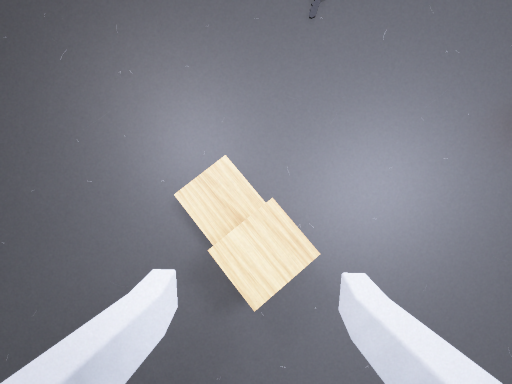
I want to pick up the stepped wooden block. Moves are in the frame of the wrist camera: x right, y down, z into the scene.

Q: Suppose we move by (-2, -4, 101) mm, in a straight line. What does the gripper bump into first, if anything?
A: The stepped wooden block

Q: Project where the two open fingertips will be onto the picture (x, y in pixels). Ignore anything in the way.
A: (212, 236) and (296, 237)

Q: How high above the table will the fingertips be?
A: 45 mm

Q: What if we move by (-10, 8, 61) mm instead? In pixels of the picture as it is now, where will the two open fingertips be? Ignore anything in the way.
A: (189, 266) and (293, 268)

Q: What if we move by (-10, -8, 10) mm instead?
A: (160, 260) and (309, 263)

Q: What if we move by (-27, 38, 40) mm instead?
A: (146, 335) and (265, 338)

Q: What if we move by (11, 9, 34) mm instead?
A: (217, 283) and (341, 285)
